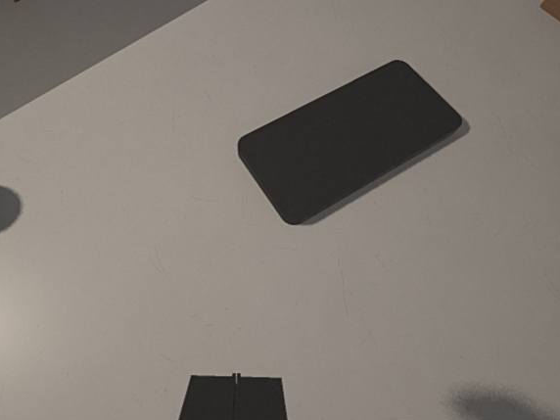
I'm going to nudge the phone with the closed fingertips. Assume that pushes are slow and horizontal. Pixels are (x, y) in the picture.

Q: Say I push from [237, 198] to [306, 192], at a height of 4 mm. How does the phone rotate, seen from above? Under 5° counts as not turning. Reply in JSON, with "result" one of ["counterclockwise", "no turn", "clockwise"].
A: {"result": "counterclockwise"}
